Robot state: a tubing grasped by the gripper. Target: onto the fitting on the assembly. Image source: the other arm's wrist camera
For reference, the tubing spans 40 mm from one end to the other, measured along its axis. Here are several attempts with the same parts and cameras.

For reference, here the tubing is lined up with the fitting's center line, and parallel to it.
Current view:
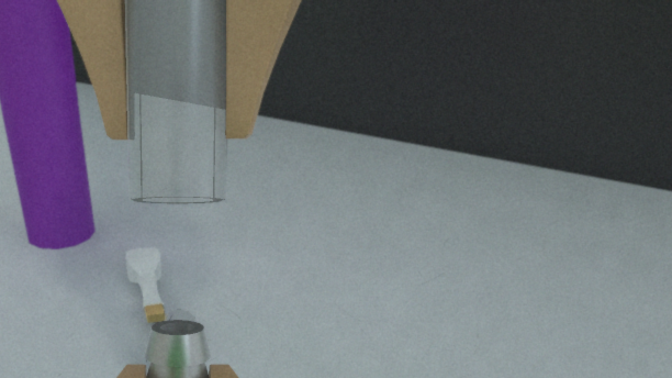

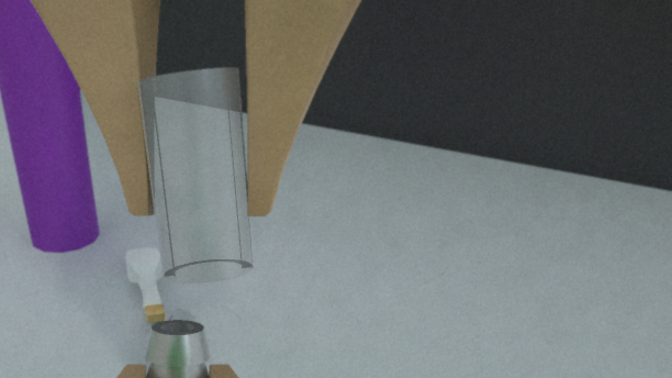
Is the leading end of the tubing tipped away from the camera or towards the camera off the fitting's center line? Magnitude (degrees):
away, 3°

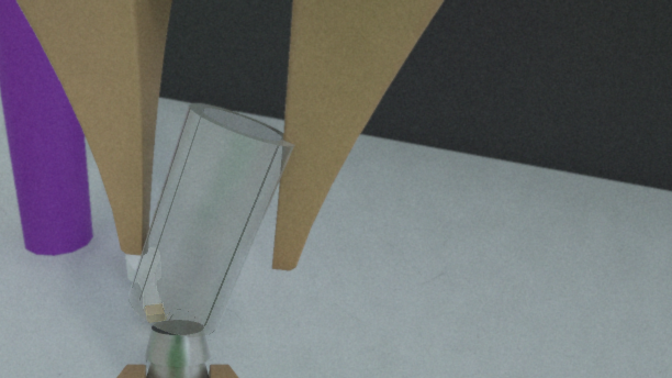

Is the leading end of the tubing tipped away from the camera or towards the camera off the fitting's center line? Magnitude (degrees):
away, 15°

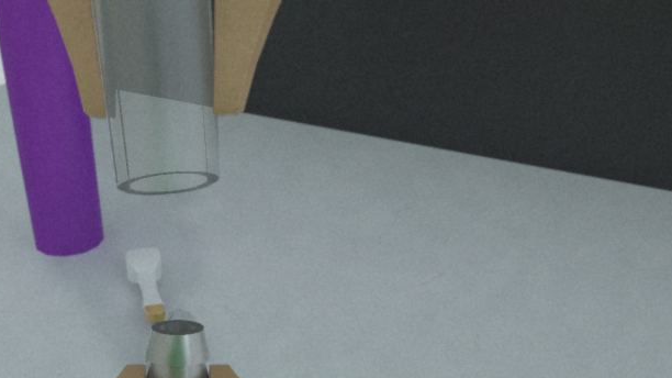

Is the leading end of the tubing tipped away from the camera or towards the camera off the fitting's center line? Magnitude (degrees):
away, 10°
